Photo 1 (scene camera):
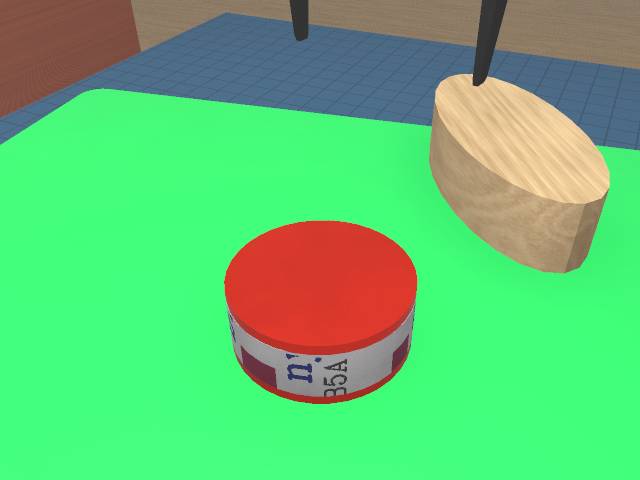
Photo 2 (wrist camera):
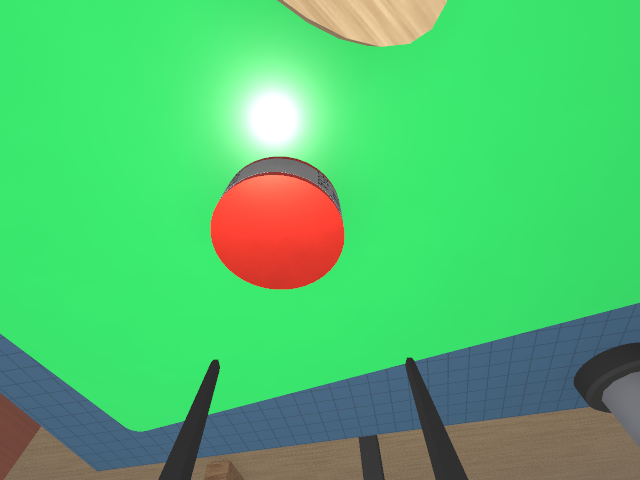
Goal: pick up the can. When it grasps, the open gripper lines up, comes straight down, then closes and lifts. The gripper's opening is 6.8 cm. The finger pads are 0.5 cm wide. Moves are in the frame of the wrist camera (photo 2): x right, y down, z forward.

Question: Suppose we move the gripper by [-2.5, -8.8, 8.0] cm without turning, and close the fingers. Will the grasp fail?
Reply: Yes

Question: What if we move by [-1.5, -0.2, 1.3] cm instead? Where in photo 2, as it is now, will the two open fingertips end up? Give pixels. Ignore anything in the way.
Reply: [191, 344] and [359, 343]

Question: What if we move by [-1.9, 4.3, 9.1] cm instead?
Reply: [234, 375] and [339, 374]
